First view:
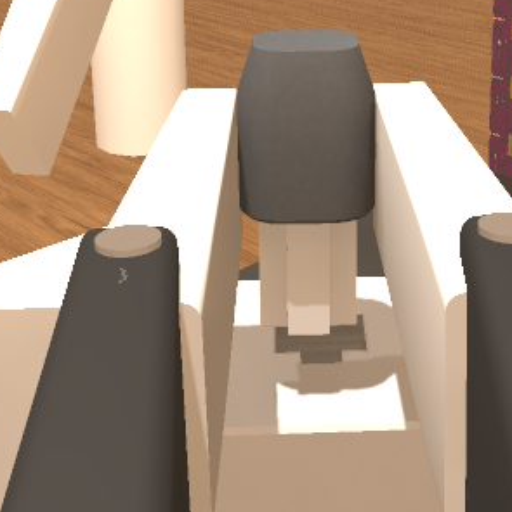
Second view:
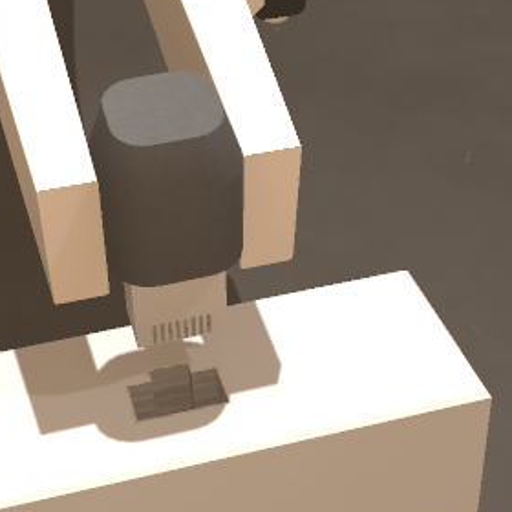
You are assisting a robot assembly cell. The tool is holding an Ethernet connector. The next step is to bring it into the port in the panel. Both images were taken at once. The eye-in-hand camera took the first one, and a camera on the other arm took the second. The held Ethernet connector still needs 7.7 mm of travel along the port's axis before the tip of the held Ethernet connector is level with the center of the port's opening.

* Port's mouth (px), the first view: (319, 333)
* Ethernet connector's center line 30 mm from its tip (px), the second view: (164, 143)
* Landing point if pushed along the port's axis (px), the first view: (308, 361)
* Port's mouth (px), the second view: (177, 394)
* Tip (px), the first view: (307, 314)
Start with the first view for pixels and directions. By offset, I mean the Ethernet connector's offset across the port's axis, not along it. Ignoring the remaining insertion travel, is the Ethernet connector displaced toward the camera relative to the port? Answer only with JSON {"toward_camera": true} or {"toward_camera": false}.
{"toward_camera": true}
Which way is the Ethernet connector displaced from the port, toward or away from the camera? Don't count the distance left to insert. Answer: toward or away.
toward
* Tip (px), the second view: (176, 321)
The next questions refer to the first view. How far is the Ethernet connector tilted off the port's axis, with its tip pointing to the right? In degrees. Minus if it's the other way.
0
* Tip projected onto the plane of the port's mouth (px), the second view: (181, 366)
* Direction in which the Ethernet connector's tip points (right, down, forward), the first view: [0.01, 0.97, 0.23]
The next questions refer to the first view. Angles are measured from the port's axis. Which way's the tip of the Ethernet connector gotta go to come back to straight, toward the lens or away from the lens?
Away
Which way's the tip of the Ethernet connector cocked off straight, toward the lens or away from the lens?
Toward
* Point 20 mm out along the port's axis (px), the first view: (318, 206)
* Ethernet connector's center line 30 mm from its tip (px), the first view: (305, 81)
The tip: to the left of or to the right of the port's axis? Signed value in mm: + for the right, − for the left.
-1.5
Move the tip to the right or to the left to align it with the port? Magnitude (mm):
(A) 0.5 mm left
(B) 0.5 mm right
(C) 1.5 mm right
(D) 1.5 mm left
C
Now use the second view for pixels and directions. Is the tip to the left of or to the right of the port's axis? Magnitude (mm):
Right, 0.8 mm
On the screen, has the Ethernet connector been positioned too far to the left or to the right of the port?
It has been positioned too far to the right.
